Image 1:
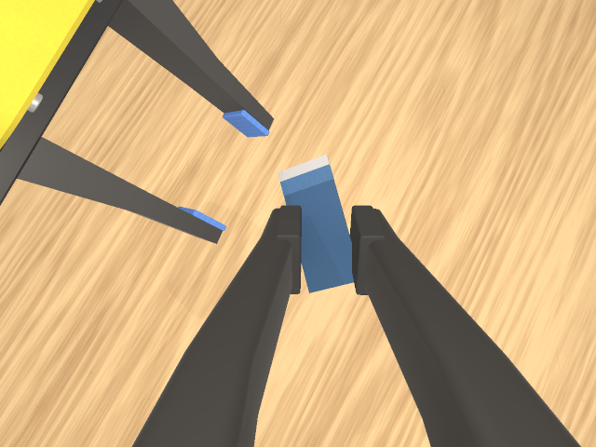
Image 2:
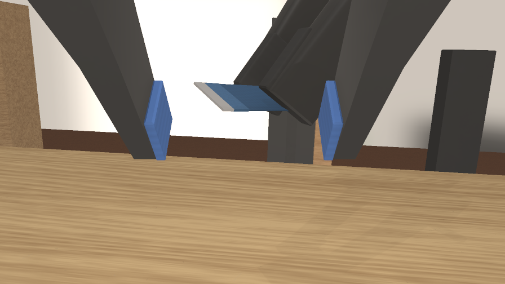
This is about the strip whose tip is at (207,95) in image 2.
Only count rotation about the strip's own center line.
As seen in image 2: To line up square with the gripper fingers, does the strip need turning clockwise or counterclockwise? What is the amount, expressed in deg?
Counterclockwise, 19°

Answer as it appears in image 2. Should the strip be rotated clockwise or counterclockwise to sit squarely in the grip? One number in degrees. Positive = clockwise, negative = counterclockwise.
-19

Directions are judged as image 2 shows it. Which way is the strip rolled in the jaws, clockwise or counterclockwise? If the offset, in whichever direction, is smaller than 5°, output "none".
Clockwise

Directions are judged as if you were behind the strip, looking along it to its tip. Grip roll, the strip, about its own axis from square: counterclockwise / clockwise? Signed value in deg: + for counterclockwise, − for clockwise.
19
